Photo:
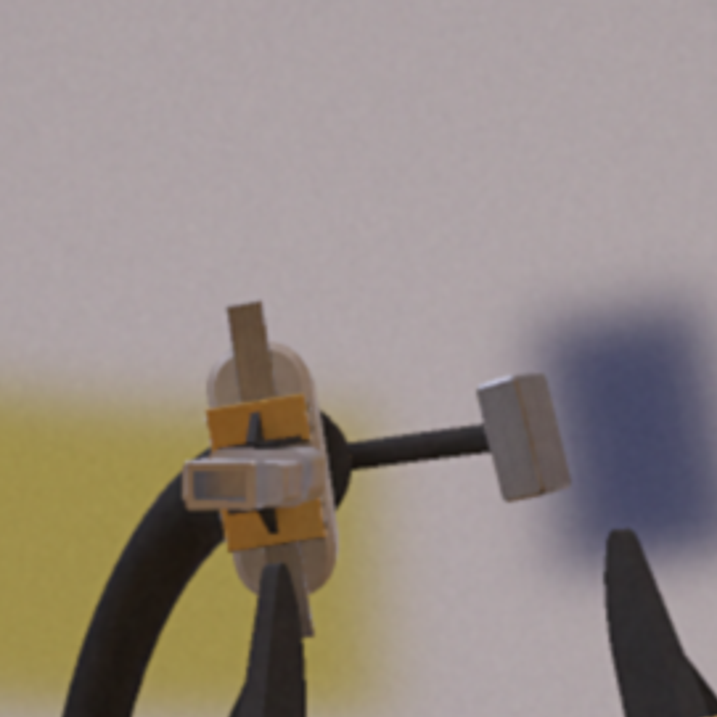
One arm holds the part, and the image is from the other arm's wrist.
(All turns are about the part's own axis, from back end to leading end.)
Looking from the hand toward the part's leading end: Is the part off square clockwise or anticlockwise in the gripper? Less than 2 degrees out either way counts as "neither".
Anticlockwise

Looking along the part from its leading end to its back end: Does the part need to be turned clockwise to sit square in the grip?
No
